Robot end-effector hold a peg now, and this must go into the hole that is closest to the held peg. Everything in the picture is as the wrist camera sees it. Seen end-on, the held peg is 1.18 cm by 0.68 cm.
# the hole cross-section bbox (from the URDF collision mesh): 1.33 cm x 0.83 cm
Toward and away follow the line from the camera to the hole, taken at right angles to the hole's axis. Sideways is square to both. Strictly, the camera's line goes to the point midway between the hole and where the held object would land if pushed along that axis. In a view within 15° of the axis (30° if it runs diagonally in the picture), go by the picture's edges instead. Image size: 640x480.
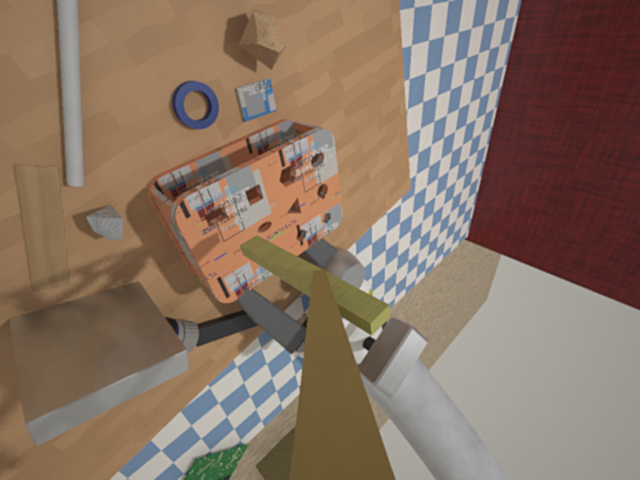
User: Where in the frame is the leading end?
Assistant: (250, 245)
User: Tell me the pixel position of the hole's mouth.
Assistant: (216, 216)
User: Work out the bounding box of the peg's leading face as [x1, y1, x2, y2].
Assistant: [239, 235, 259, 255]
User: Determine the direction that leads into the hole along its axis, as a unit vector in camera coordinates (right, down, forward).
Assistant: [-0.68, -0.39, 0.62]
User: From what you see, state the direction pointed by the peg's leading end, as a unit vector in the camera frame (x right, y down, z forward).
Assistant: [-0.69, -0.31, 0.65]
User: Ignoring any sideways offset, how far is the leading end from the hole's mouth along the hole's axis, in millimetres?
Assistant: 30.3 mm
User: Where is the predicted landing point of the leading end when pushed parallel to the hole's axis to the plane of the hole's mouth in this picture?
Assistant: (223, 225)
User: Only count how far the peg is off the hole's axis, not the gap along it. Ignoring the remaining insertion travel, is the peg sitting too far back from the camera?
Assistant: Yes.
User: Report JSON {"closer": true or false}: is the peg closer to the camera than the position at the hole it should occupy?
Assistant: {"closer": false}
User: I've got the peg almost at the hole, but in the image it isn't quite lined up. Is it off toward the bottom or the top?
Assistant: bottom
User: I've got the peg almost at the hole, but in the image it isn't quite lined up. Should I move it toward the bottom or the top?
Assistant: top
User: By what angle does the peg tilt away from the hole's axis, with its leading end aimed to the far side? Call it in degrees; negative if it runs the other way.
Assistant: 3
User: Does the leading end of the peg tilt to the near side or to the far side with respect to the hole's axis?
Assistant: Far side
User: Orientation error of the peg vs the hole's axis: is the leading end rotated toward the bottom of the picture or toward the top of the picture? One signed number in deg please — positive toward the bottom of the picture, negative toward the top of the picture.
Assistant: 4
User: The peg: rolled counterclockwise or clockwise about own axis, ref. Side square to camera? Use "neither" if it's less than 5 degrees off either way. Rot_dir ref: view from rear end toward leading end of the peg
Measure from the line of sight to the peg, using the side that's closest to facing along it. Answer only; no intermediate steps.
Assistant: Clockwise
